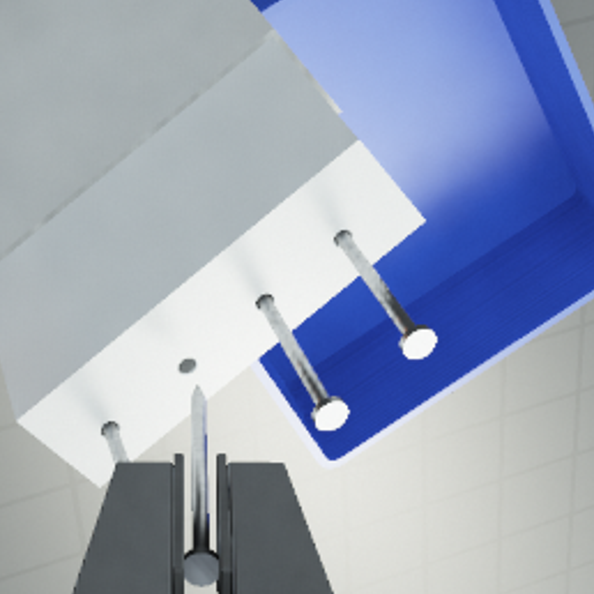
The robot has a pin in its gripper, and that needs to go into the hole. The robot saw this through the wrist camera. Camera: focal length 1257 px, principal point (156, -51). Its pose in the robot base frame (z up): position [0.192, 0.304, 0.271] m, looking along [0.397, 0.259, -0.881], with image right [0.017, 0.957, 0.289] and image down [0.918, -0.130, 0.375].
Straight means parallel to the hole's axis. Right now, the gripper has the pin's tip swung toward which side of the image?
Right

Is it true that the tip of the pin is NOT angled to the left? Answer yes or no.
yes

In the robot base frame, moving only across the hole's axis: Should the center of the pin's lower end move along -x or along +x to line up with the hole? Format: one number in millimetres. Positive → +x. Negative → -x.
0

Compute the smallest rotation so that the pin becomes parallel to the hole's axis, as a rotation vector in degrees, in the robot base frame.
[-18, 8, 0]

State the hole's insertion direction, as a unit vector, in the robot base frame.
[0.00, 0.00, -1.00]

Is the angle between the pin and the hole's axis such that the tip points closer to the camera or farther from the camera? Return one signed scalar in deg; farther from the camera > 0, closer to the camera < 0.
14

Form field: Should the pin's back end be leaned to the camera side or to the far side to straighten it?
The back end should be leaned 14° to the far side.

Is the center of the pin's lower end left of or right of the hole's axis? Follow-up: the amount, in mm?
0 mm

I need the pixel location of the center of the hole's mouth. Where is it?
(187, 366)

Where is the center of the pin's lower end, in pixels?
(197, 384)

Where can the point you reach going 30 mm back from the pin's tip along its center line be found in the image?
(200, 533)

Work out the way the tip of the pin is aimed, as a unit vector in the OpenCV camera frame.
[0.02, -0.27, 0.96]

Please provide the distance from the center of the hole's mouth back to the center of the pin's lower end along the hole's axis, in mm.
4 mm

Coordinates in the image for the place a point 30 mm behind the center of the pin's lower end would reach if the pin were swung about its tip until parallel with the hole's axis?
(275, 550)

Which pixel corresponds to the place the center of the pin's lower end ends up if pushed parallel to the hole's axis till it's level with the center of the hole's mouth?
(189, 366)

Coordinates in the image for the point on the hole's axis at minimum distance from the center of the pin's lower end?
(196, 384)

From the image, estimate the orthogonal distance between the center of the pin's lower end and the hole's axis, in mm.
0 mm
